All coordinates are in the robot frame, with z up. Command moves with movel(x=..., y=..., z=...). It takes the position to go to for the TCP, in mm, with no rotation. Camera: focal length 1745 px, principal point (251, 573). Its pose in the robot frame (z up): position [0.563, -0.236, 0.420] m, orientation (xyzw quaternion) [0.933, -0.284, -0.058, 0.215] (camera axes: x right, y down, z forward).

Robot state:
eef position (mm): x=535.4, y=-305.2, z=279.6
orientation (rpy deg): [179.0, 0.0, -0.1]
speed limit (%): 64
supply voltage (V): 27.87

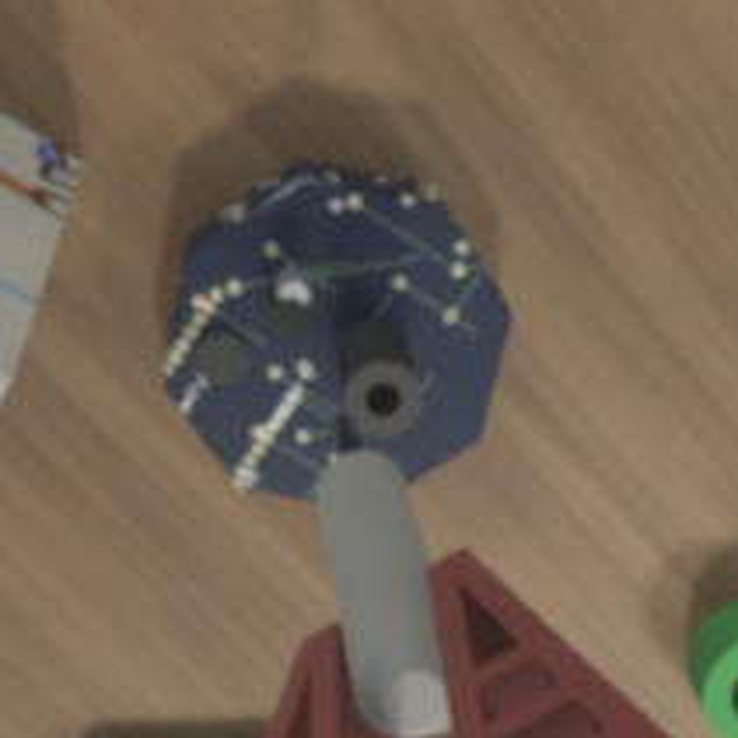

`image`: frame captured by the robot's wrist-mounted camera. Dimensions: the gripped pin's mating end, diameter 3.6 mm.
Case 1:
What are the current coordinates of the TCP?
x=535.4, y=-305.2, z=279.6
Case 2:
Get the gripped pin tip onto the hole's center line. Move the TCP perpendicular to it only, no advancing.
movel(x=539.8, y=-308.2, z=279.6)
